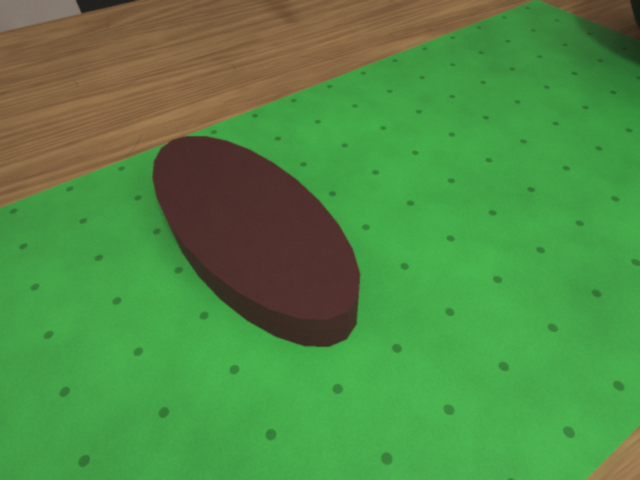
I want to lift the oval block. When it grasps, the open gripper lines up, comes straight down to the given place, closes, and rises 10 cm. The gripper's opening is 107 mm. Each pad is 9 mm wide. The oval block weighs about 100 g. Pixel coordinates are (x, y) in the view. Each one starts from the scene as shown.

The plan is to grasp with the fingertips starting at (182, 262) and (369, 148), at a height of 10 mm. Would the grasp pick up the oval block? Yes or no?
Yes

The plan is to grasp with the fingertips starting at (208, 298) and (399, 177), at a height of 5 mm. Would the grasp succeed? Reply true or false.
true

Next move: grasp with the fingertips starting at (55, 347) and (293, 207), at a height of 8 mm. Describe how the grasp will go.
A finger hits the oval block on the way in.
